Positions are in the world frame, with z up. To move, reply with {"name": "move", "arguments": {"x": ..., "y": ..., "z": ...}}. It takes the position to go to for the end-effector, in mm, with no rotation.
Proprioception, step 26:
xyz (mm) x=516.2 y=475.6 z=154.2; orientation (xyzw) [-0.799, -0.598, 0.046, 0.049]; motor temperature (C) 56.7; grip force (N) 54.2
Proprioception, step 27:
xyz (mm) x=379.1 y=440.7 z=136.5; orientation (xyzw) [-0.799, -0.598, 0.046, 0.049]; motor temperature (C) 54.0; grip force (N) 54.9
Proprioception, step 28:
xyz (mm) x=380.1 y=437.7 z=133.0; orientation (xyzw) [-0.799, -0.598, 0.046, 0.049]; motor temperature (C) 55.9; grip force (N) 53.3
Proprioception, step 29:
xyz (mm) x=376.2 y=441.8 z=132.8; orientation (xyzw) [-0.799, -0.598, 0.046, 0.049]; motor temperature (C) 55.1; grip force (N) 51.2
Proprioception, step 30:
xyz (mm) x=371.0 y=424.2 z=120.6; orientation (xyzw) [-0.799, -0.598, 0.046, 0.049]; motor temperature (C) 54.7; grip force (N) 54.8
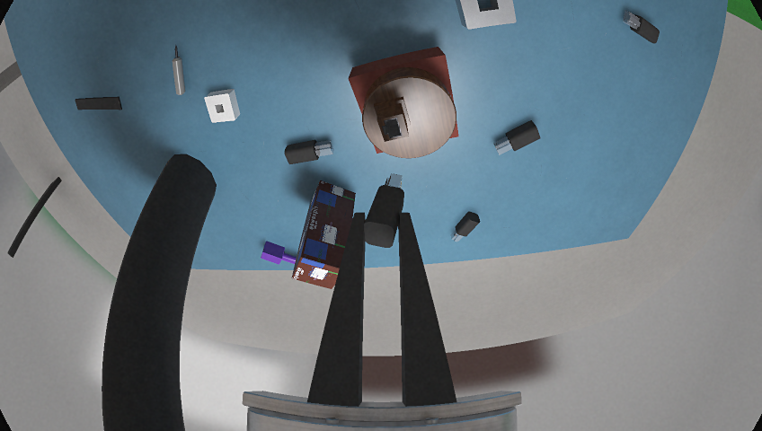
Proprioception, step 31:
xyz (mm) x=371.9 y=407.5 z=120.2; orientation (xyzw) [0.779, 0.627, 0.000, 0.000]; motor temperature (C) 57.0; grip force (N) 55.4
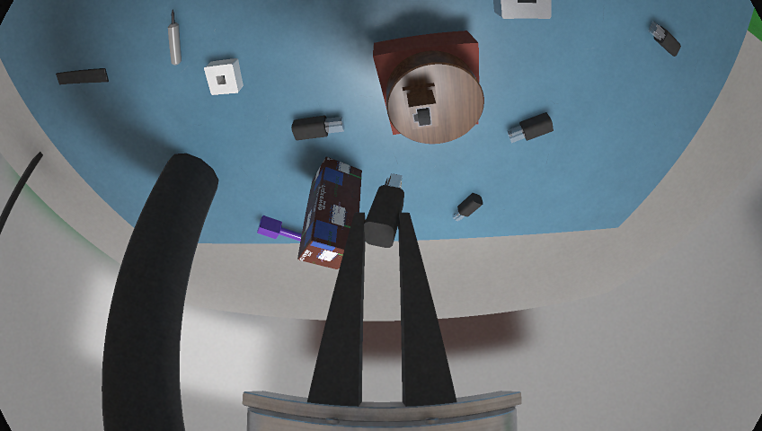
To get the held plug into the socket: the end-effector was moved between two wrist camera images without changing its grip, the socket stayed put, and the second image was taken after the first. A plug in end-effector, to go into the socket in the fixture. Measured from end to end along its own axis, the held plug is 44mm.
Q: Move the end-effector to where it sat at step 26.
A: {"name": "move", "arguments": {"x": 516.2, "y": 475.6, "z": 154.2}}

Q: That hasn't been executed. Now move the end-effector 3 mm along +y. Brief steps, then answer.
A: Now at x=371.9 y=407.5 z=120.2
Move by x=0.0 y=3.0 z=0.0
x: 371.9 + 0.0 = 371.9
y: 407.5 + 3.0 = 410.5
z: 120.2 + 0.0 = 120.2
Answer: {"name": "move", "arguments": {"x": 371.9, "y": 410.5, "z": 120.2}}
